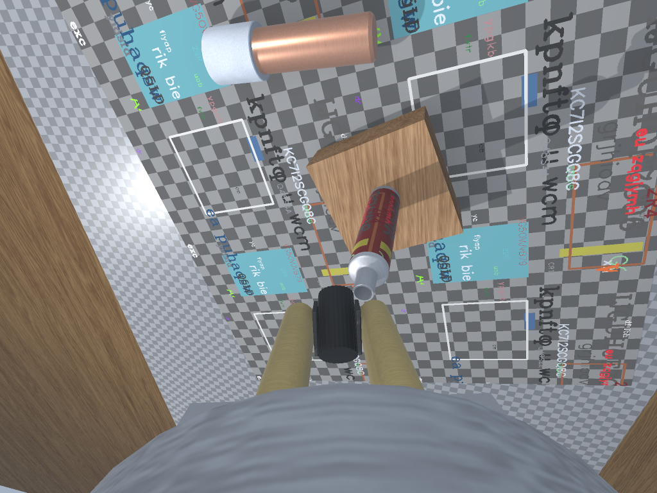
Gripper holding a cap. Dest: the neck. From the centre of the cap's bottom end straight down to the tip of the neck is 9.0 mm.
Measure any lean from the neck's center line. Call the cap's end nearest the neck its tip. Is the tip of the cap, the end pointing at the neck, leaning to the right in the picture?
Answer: No
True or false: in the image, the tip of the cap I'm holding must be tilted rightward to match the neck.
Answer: True
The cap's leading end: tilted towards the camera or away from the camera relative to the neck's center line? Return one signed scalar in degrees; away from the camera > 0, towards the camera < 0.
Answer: -13.9
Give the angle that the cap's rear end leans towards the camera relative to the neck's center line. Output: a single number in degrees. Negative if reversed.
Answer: -13.9
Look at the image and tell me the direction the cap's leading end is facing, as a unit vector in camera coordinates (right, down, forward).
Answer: [-0.02, -0.77, 0.64]
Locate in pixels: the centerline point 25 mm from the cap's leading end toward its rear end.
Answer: (337, 345)
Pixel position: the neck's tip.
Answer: (362, 293)
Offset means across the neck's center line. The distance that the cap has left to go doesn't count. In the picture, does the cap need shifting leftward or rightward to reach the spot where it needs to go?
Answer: It needs shifting rightward.
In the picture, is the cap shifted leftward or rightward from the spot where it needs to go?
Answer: It's shifted leftward.
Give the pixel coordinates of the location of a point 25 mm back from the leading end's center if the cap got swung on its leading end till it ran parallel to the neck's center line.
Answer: (323, 334)
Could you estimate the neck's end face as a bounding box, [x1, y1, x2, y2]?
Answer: [352, 284, 374, 301]
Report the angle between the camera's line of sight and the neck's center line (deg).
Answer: 41.3°
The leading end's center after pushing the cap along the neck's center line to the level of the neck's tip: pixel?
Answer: (339, 283)
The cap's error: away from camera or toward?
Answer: Toward the camera.
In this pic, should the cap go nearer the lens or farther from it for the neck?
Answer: Farther
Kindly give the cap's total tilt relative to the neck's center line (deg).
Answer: 21.2°
